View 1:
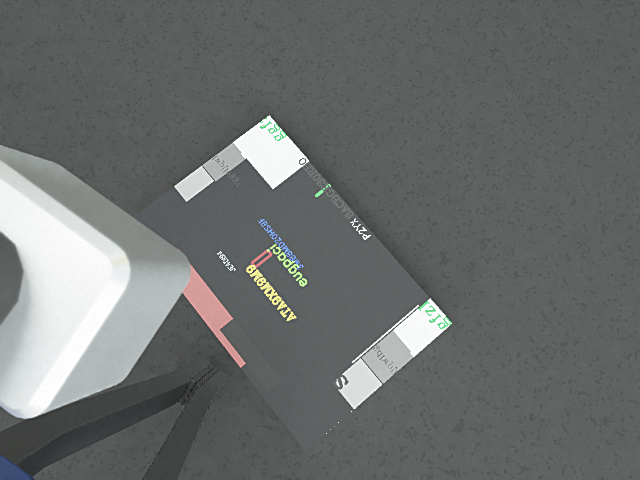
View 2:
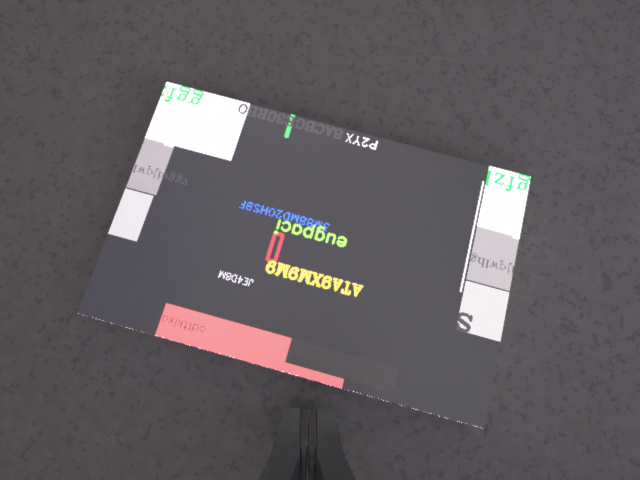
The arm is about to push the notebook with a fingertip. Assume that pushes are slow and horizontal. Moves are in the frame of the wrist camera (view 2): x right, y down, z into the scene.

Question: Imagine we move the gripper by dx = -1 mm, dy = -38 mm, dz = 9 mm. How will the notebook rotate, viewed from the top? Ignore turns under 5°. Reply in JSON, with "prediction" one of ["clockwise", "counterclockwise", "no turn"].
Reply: {"prediction": "no turn"}

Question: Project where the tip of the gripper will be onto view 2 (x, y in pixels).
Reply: (307, 312)
